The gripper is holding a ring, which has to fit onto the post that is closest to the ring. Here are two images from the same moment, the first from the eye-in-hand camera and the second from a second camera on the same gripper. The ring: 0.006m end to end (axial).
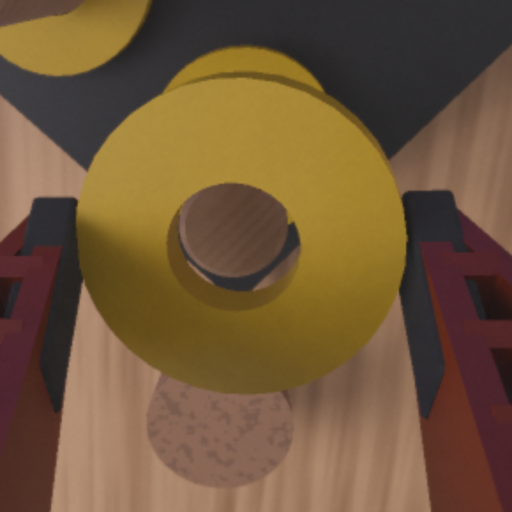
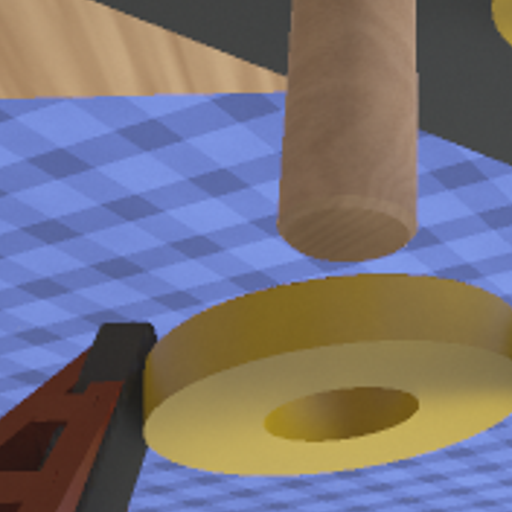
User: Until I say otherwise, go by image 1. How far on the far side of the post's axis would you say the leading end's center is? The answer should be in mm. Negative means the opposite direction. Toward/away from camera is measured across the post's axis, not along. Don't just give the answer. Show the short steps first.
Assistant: Image 1: leading end at (239, 232), post at (232, 228)
Image 2: leading end at (337, 352), post at (347, 236)
Let g be the gap along the axis, d the offset away from image 1's camera, and s the offset to the right in image 1
s ≈ 0.9 mm
In image 1 it looks 0.4 mm out along the axis: 0.3 g + 0.95 d - 0.01 s = 0.4
In image 2 it looks 11.7 mm out along the axis: 0.9 g - 0.43 d + 0.03 s = 11.7
Solving: g = 11.4 mm, d = -3.2 mm
=> -3.2
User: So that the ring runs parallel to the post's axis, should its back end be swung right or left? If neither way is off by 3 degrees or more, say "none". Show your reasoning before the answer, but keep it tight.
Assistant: Leading end at (239, 232)
10 mm back along its center line: (227, 259)
If it were straight, that would be at (237, 260)
The difference has a component of 10.1 px left
At about 9.17 px/mm, that's 10.1 / 9.17 = 1.1 mm
Its back end leans asin(1.1 / 10) = 6° that way, so its leading end points right
=> right
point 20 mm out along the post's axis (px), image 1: (227, 282)
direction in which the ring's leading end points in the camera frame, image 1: [0.25, -0.39, 0.89]
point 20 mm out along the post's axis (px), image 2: (341, 428)
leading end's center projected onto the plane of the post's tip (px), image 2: (340, 249)
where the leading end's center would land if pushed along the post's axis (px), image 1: (241, 206)
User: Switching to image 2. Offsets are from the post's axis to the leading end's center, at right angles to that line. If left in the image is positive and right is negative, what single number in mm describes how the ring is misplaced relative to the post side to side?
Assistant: +0.7 mm
